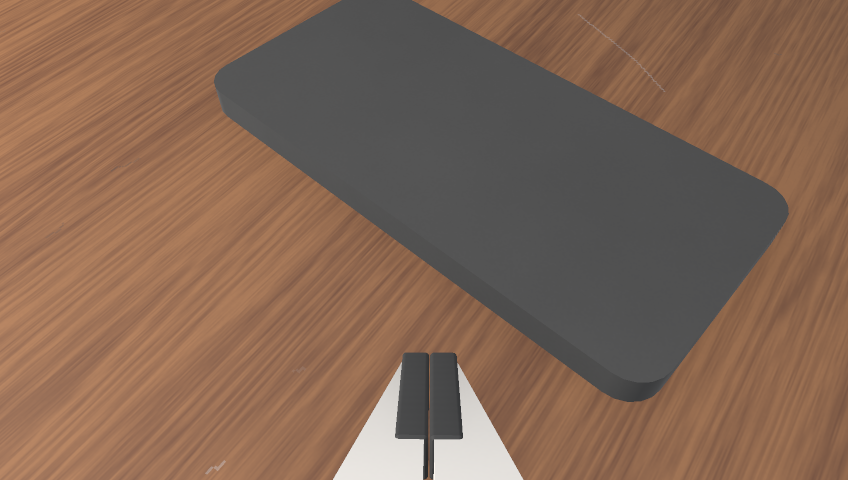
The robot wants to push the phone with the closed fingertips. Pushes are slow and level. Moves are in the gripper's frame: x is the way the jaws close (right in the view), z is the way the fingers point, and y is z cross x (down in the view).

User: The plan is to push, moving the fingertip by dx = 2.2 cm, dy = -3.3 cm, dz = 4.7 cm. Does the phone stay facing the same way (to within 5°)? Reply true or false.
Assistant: false
